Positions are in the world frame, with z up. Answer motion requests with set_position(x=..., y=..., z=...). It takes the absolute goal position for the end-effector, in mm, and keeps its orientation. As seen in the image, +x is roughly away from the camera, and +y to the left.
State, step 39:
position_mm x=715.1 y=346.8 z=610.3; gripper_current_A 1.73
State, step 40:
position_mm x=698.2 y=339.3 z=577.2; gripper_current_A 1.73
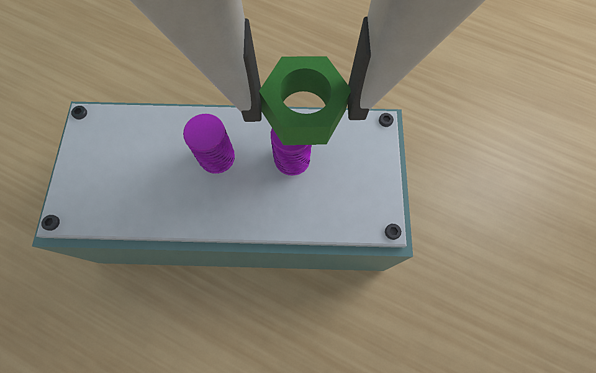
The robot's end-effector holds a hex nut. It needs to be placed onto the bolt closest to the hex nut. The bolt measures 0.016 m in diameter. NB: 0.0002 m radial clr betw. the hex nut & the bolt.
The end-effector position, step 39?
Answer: x=715.1 y=346.8 z=610.3
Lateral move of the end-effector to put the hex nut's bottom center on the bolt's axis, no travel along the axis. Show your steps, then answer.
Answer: Now at x=698.2 y=339.3 z=577.2
Move by x=-3.3 y=5.1 z=0.0
x: 698.2 - 3.3 = 694.9
y: 339.3 + 5.1 = 344.4
z: 577.2 + 0.0 = 577.2
Answer: set_position(x=694.9, y=344.4, z=577.2)
